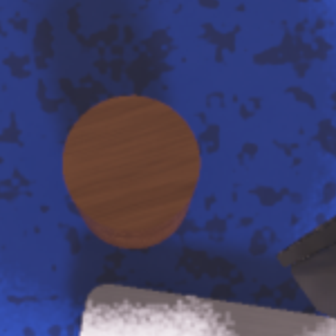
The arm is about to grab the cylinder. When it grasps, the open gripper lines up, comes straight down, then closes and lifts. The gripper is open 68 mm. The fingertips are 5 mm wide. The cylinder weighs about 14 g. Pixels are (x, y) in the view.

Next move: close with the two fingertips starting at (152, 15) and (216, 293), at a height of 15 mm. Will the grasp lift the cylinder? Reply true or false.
false
